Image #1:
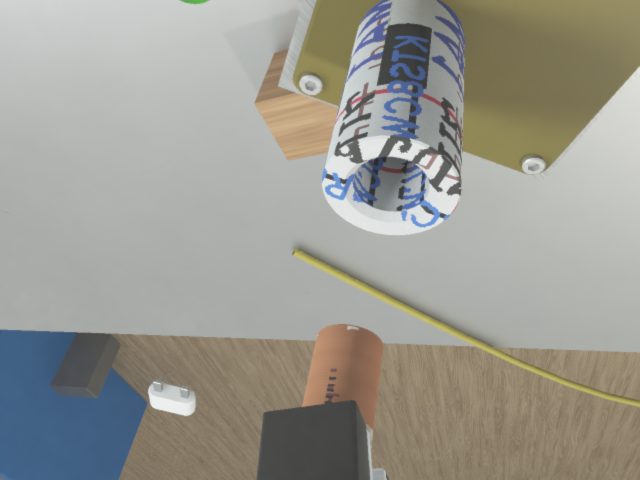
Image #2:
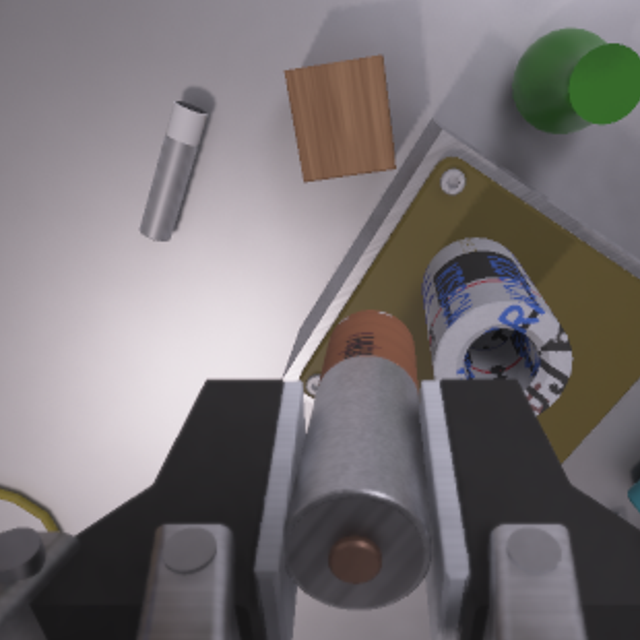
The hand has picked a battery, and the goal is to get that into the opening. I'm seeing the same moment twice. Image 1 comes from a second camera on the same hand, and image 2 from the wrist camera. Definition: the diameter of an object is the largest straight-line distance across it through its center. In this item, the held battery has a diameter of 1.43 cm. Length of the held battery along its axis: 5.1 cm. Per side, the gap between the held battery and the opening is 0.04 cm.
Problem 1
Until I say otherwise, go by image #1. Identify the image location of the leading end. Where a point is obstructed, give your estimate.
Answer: (350, 340)
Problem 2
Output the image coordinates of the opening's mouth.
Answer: (389, 191)
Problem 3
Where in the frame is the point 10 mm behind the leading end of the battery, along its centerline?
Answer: (343, 384)
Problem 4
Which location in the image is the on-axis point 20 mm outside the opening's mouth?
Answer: (378, 273)
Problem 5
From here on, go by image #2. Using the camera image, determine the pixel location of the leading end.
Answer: (371, 350)
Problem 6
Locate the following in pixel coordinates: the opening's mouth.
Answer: (502, 367)
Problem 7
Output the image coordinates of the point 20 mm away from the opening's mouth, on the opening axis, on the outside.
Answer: (521, 416)
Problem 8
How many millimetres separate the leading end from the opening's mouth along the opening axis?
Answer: 19 mm
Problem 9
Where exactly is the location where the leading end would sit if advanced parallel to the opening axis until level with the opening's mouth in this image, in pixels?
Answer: (374, 312)
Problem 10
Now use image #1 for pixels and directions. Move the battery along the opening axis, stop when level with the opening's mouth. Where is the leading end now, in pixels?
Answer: (361, 271)
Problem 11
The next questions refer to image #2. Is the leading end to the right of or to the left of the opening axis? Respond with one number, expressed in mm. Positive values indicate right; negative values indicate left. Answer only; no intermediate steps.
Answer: -22
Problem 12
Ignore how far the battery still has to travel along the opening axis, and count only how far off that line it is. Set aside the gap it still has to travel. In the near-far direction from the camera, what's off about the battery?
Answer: It's too near the camera.
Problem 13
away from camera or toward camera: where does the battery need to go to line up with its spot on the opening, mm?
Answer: away from camera, 16 mm
